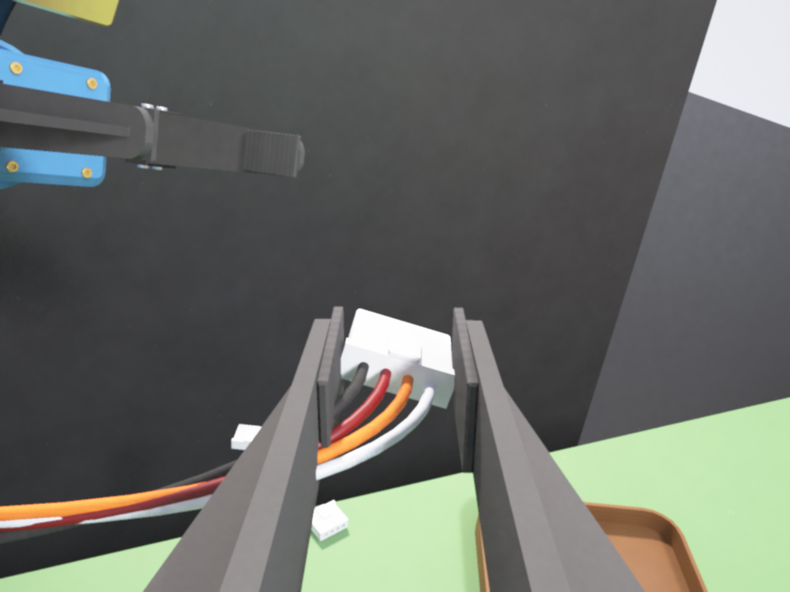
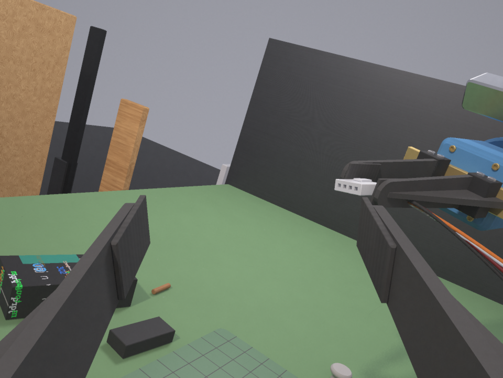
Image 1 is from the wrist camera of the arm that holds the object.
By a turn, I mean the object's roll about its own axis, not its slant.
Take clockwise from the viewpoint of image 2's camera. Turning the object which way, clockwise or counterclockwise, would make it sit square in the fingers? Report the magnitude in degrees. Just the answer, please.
Clockwise, 17°
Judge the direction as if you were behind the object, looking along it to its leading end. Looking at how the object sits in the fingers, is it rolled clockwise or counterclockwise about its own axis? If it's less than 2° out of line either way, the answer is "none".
Clockwise
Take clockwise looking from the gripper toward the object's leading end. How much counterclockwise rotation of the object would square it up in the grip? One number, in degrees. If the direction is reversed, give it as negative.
17
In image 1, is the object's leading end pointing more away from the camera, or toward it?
Away
